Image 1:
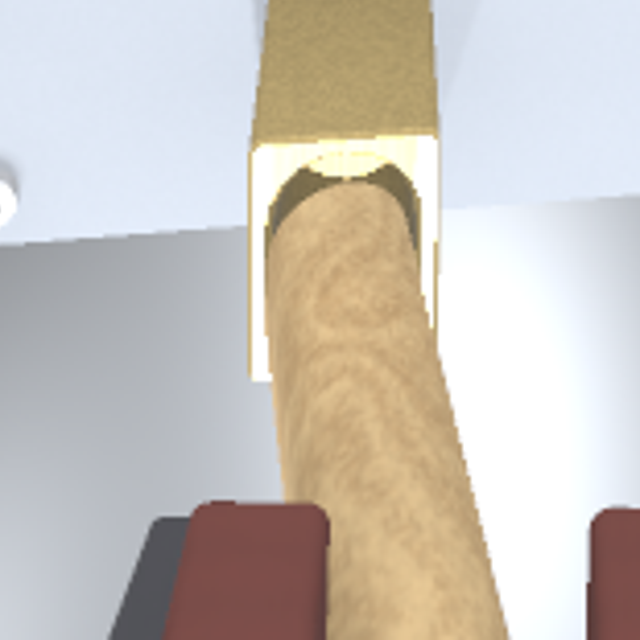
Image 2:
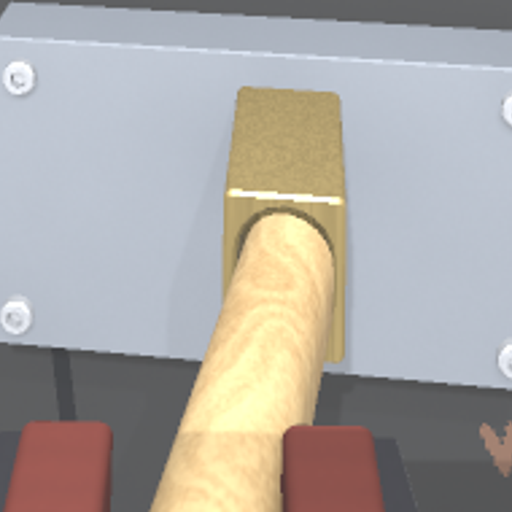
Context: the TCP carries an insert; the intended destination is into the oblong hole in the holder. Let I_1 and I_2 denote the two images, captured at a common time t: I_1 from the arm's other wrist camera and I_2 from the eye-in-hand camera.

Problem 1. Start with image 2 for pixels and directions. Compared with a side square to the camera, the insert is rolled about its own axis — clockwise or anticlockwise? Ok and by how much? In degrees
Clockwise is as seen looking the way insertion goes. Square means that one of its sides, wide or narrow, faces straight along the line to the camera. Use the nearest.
13° anticlockwise
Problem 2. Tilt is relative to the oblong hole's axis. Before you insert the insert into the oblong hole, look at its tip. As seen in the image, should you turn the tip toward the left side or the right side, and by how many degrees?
The left side, 11 degrees
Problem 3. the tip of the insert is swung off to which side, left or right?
right
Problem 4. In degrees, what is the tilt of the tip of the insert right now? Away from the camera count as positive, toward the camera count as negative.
+2°
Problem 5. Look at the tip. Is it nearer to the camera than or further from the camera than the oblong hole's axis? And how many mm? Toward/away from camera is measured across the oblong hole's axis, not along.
0.6 mm nearer
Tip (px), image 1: (336, 279)
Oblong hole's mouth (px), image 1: (344, 258)
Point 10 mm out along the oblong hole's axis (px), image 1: (340, 373)
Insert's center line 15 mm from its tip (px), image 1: (370, 469)
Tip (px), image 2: (287, 284)
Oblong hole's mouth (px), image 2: (283, 278)
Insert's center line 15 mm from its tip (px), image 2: (258, 392)
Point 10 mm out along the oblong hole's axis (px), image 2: (281, 352)
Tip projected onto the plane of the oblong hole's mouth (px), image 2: (288, 274)
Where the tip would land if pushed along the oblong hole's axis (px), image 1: (337, 265)
